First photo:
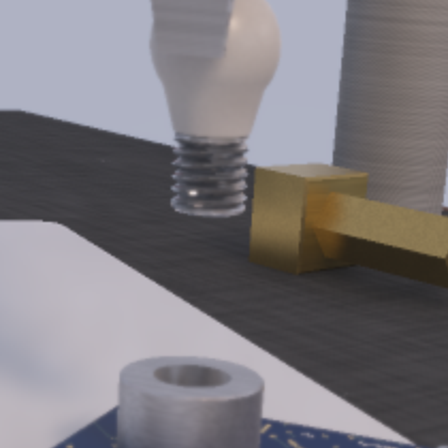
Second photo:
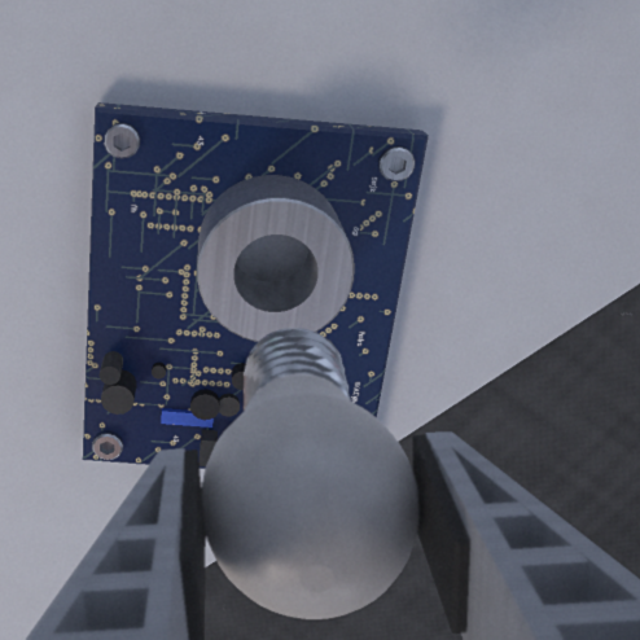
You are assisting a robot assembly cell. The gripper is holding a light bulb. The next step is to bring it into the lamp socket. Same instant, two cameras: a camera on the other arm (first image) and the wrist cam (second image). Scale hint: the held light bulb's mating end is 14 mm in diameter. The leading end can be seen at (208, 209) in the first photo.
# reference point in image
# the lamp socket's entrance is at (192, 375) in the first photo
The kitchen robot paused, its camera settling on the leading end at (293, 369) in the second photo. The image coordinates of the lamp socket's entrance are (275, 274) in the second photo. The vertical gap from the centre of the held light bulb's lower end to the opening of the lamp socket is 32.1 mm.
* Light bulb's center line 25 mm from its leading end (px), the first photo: (214, 67)
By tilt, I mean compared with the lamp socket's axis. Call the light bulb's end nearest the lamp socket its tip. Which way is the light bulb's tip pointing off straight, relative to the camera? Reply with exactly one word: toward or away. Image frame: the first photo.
away
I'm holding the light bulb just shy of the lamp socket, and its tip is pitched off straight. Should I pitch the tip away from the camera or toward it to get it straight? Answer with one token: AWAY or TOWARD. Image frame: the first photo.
TOWARD
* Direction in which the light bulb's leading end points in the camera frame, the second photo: [0.04, -0.34, 0.94]
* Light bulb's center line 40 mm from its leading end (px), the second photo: (316, 576)
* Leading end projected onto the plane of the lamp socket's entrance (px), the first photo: (198, 376)
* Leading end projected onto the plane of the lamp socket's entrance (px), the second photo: (276, 279)
